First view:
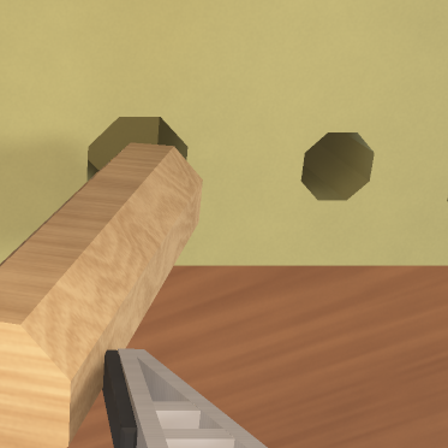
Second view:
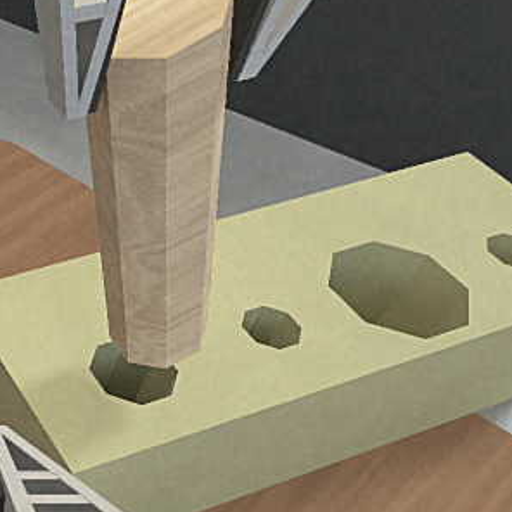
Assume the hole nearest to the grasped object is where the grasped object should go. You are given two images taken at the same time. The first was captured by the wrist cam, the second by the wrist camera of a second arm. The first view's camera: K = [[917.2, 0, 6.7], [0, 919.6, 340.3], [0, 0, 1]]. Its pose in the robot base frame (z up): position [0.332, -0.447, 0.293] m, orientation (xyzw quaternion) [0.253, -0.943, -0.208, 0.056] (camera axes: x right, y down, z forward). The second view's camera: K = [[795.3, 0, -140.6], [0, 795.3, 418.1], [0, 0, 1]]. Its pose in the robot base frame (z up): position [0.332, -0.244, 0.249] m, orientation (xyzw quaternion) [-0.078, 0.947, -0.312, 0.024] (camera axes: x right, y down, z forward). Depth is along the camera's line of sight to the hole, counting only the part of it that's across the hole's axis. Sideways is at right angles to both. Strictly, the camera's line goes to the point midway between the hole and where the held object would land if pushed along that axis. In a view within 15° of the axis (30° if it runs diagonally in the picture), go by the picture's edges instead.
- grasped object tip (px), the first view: (148, 195)
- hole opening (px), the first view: (136, 167)
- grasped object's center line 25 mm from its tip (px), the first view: (123, 228)
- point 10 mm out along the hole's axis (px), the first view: (142, 177)
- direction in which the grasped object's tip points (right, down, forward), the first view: [0.35, -0.41, 0.84]
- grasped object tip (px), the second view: (157, 329)
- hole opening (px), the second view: (133, 370)
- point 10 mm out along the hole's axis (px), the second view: (142, 348)
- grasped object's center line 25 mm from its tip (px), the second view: (157, 276)
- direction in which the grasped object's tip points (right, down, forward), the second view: [0.32, 0.45, 0.83]
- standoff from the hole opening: 20.1 mm
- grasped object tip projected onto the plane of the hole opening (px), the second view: (137, 374)
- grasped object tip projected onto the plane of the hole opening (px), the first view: (137, 174)

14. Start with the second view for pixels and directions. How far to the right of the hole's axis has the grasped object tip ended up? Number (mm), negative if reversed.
1.6

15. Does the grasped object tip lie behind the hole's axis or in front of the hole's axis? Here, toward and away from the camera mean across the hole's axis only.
in front

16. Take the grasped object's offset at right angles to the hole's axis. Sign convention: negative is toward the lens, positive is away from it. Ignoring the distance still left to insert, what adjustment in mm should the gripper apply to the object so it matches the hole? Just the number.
0.9

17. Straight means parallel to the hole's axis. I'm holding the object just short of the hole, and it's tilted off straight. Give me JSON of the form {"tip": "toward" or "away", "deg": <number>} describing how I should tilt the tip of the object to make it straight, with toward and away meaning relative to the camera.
{"tip": "toward", "deg": 16.3}

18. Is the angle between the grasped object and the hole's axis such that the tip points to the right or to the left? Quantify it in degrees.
right, 12.6°

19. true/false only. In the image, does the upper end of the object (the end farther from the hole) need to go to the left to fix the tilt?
false
